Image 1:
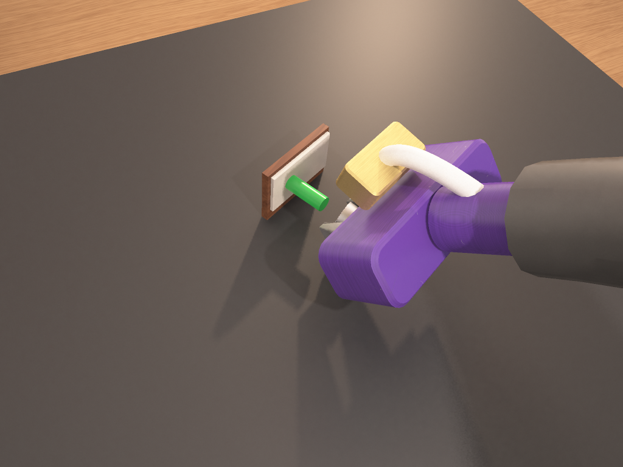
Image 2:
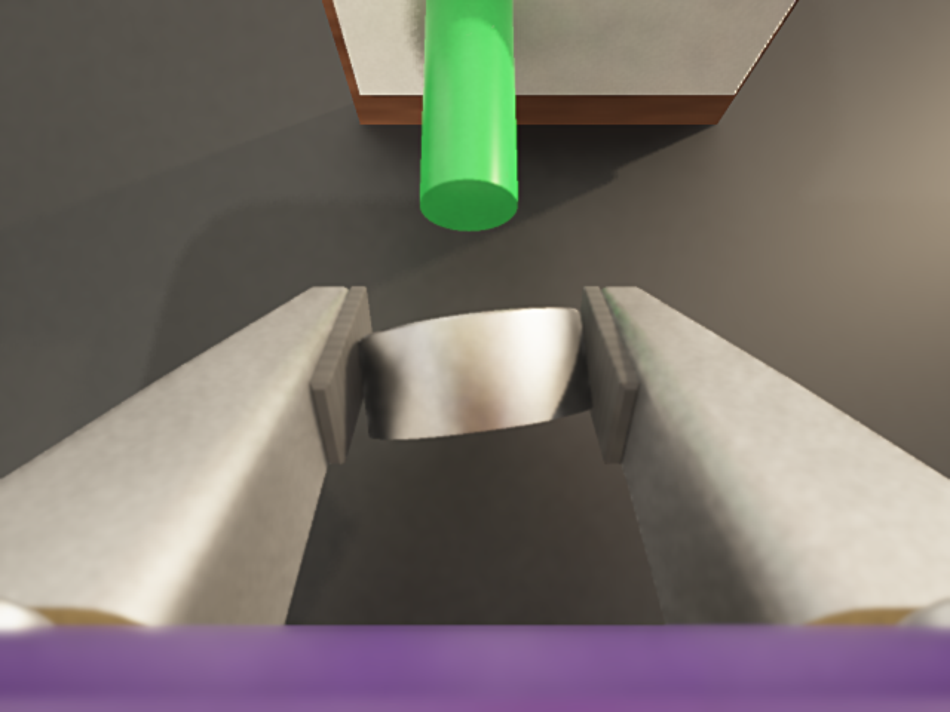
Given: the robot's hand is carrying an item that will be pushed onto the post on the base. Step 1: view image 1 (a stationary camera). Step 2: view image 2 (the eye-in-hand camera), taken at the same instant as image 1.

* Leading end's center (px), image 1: (340, 216)
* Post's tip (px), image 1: (324, 204)
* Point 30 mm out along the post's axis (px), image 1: (353, 224)
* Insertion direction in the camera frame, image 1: [-0.77, -0.54, 0.33]
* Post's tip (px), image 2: (468, 207)
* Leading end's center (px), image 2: (468, 327)
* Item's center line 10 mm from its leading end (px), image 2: (479, 405)
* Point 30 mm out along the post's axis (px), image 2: (468, 429)
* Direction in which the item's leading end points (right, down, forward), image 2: [-0.13, -0.99, 0.05]
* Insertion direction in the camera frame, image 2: [0.00, -0.97, 0.26]
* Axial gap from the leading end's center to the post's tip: 17 mm
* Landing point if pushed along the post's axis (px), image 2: (469, 210)
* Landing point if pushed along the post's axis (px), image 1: (323, 205)
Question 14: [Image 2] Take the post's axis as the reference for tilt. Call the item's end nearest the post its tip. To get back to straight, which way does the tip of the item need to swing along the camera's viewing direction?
Away from the camera
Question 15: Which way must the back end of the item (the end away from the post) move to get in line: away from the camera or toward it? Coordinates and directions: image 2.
Toward it
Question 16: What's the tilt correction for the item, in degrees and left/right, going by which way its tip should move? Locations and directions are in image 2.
7.8° right
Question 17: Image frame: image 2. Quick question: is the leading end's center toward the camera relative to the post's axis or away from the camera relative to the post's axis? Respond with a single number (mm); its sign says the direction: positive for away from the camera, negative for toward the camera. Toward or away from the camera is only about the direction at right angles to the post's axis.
1
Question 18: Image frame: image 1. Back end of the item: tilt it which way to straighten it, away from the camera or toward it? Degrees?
Toward the camera, 14.3°
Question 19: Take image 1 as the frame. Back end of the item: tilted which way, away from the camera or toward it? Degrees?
Away from the camera, 14.3°
